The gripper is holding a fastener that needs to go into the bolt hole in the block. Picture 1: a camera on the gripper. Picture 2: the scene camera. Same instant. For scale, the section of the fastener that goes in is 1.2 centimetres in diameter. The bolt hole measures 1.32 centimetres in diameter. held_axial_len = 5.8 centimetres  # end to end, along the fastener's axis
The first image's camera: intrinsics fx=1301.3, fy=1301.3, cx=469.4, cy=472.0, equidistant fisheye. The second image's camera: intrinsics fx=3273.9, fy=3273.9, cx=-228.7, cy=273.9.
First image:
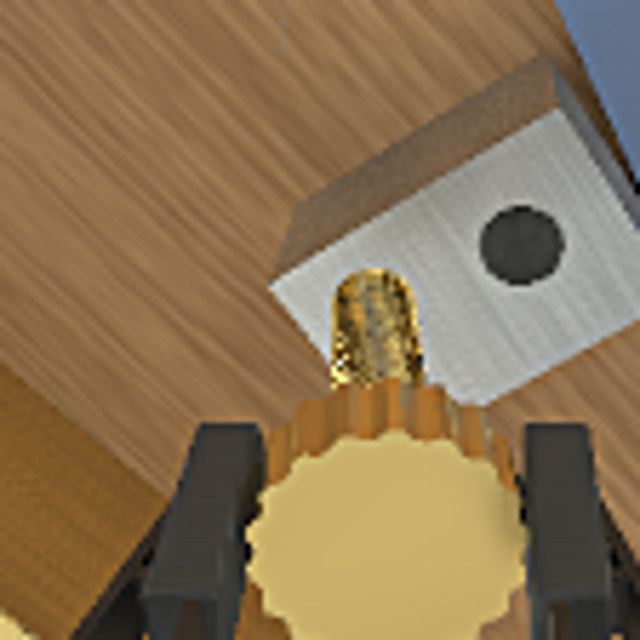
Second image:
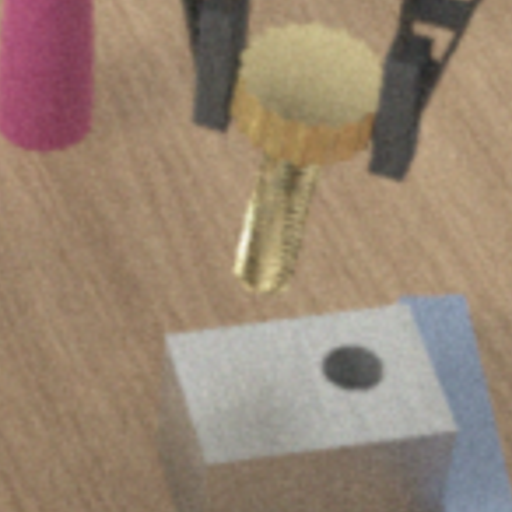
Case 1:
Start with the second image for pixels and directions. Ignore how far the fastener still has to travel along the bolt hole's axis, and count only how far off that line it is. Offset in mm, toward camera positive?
-3.8 mm

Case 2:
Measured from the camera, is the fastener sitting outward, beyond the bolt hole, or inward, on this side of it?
Outward

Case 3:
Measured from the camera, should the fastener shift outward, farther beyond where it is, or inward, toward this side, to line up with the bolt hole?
Inward

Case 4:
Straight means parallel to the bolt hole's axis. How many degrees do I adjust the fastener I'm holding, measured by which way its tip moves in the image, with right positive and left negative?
5°

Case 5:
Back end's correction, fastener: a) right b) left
b

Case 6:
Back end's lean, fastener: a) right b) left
a

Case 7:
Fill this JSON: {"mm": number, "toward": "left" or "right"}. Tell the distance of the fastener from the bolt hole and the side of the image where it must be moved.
{"mm": 20.8, "toward": "right"}

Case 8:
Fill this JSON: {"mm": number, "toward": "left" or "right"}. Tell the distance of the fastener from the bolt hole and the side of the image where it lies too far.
{"mm": 20.8, "toward": "left"}
